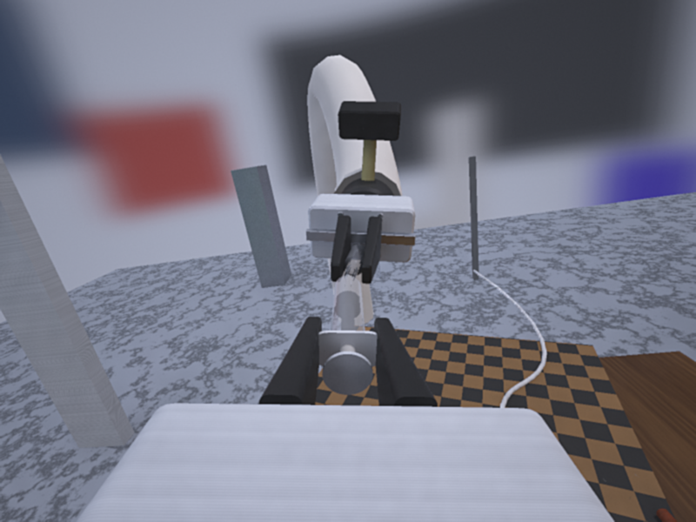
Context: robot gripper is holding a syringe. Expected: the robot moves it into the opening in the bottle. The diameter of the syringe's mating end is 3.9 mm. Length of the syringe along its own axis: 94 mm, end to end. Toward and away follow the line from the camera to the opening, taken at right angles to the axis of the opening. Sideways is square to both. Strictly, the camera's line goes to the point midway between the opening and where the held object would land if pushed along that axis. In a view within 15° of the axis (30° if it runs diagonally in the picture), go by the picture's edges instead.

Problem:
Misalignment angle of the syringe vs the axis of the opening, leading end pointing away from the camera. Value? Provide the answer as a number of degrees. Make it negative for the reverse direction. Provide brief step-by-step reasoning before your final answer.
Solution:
Leading end at [348, 276]
50 mm back along its center line: [347, 315]
If it were straight, that would be at [335, 307]
The difference has a component of 3.7 px farther from the camera
At about 1.79 px/mm, that's 3.7 / 1.79 = 2.1 mm
Its tail end leans asin(2.1 / 50) = 2° that way, so its leading end points closer to the camera
Answer: -2

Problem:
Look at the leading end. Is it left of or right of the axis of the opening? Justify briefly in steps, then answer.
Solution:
Leading end at [348, 276], opening at [349, 276]
Gap along the axis ≈ 4.8 mm
Pushed straight in, it lands at [348, 274]
Its miss has a component of 1.6 px left
Scale that way ≈ 1.48 px/mm
Offset = 1.6 / 1.48 = 1.1 mm
Answer: left

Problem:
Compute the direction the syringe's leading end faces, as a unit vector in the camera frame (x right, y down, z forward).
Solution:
[0.00, -0.35, 0.93]

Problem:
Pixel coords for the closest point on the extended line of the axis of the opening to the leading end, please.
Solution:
[348, 278]
